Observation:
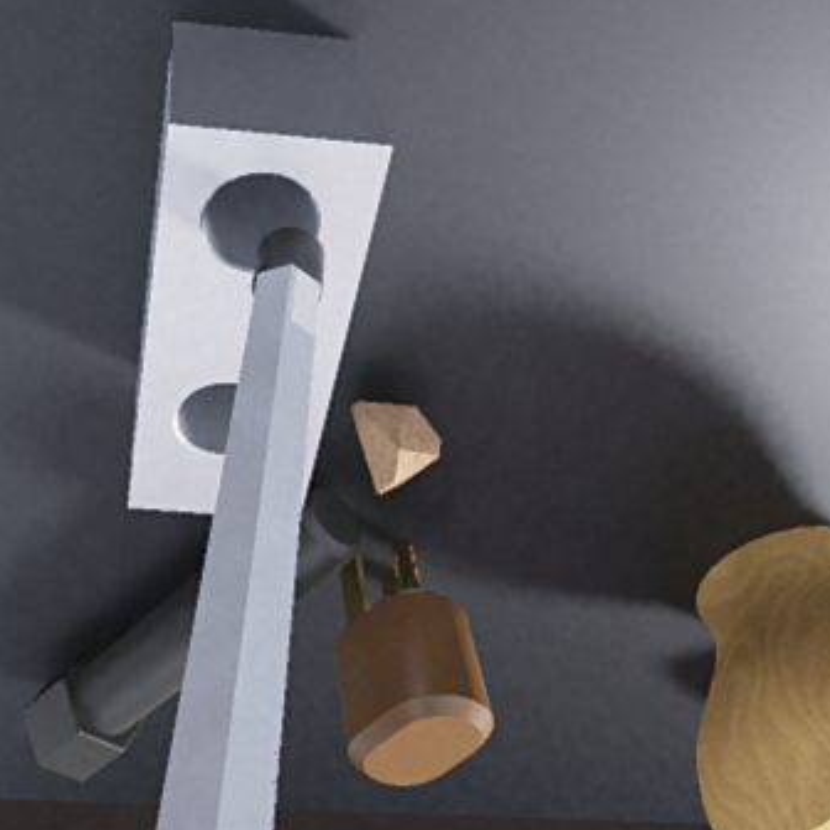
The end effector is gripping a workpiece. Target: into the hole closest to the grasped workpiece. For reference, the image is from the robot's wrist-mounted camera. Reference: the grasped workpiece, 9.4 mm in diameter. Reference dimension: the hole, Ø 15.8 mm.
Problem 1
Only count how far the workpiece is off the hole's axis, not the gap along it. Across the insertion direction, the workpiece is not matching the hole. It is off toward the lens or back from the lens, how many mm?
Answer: Back from the lens, 4.1 mm.
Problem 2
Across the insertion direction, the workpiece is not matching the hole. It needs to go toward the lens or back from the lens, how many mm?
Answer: Toward the lens, 4.1 mm.
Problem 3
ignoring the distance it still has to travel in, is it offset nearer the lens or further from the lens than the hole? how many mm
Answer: further from the lens, 4.1 mm
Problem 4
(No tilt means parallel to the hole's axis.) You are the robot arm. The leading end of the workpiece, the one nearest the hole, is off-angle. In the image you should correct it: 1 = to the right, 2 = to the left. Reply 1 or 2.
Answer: 2
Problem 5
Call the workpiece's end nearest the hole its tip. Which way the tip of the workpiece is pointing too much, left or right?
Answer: It points too much to the right.
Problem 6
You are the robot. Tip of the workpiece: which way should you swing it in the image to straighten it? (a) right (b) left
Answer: b
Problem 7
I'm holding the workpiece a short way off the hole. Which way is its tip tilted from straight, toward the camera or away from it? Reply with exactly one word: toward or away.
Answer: away
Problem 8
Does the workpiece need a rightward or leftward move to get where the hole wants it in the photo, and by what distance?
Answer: Leftward, 3.8 mm
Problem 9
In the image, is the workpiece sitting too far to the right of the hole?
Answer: Yes
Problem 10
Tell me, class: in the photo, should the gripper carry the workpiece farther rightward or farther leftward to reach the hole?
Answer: It should carry it farther leftward.
